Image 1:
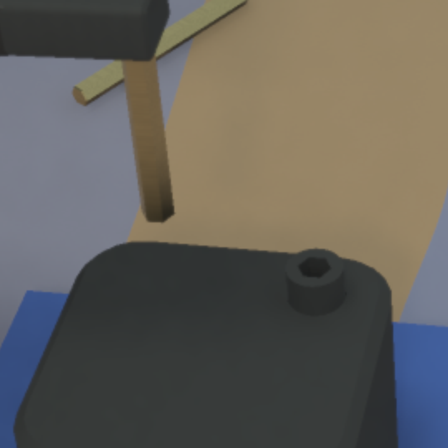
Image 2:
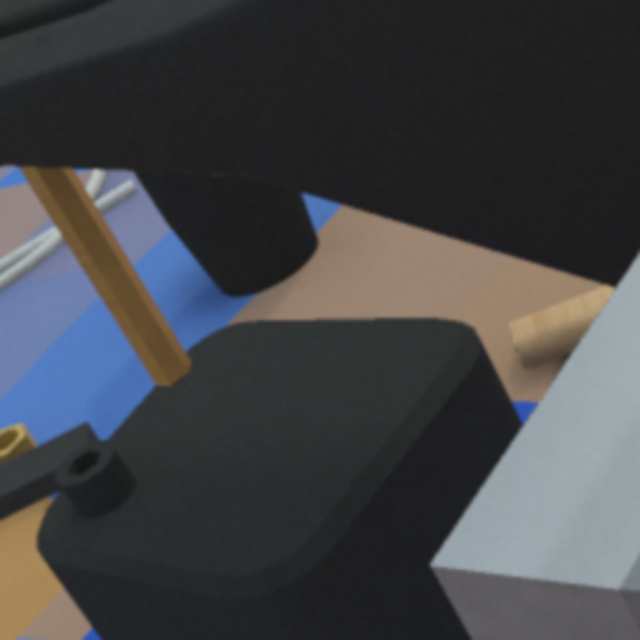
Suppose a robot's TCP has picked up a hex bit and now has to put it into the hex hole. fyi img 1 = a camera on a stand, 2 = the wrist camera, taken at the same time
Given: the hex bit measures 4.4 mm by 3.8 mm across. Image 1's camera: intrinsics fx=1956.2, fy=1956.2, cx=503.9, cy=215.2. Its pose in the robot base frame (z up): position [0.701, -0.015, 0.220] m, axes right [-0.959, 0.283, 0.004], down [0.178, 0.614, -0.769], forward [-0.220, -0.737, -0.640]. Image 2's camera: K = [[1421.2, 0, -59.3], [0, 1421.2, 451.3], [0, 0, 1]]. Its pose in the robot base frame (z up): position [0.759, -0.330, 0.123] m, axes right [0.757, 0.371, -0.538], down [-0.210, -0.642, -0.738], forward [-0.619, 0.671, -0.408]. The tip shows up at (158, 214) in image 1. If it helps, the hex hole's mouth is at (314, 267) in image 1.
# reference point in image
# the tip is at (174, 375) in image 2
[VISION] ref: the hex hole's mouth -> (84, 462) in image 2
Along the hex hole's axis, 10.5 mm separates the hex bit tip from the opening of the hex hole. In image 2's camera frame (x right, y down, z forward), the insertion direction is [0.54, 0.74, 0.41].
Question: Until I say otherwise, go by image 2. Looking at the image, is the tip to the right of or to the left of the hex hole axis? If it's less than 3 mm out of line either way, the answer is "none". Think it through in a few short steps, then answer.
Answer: Tip at (174, 375), hex hole at (84, 462)
Gap along the axis ≈ 10.5 mm
Pushed straight in, it lands at (221, 450)
Its miss has a component of 121.6 px to the right
Scale that way ≈ 9.01 px/mm
Offset = 121.6 / 9.01 = 13.5 mm
=> right
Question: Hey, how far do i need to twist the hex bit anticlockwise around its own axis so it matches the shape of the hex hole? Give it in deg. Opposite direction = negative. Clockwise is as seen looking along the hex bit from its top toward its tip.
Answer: -2
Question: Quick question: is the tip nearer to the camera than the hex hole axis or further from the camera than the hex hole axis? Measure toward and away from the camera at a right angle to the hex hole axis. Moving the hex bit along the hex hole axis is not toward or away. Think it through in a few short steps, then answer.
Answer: Image 2: tip at (174, 375), hex hole at (84, 462)
Image 1: tip at (158, 214), hex hole at (314, 267)
Let g be the gap along the axis, d the offset away from image 2's camera, and s the offset to the right in image 2
s ≈ 13.5 mm
In image 2 it looks 2.3 mm out along the axis: 0.89 g + 0.46 d - 0.02 s = 2.3
In image 1 it looks 8.6 mm out along the axis: 0.75 g - 0.47 d - 0.46 s = 8.6
Solving: g = 10.5 mm, d = -14.7 mm
=> nearer
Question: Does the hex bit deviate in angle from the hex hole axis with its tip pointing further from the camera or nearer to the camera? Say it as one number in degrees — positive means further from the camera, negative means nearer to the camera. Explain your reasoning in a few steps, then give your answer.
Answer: If it were straight, the hex bit would be seen about 63° from end-on
It's seen about 64° from end-on
Its top leans 64 - 63 = 1° further from the camera, so its tip points nearer to the camera
=> -1
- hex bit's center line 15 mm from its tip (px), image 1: (146, 123)
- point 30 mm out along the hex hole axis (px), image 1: (300, 87)
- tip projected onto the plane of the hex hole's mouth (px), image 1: (167, 274)
